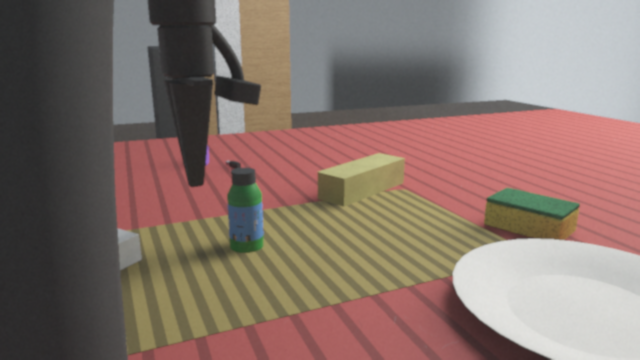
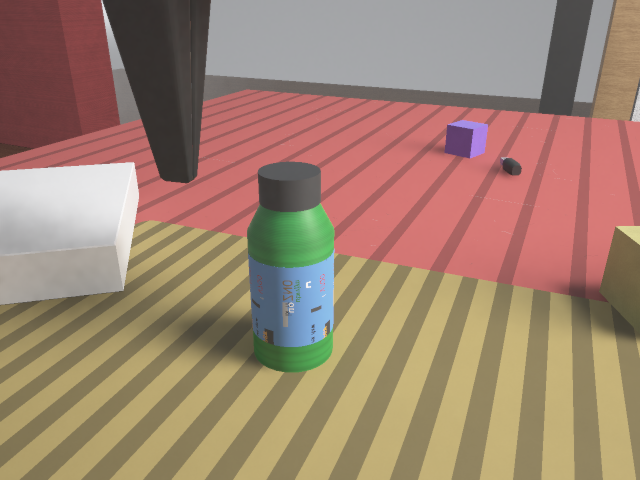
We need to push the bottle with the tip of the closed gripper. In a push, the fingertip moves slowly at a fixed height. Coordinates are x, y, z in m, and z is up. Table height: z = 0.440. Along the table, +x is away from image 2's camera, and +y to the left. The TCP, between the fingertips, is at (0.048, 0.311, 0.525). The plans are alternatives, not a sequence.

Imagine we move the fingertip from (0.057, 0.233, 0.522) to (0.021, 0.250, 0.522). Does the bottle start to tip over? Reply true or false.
true

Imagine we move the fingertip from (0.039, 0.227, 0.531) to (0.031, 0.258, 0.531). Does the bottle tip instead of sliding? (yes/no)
yes

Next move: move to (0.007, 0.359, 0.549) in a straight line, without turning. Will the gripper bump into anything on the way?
No

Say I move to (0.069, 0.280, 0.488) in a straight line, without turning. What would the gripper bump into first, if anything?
Nothing
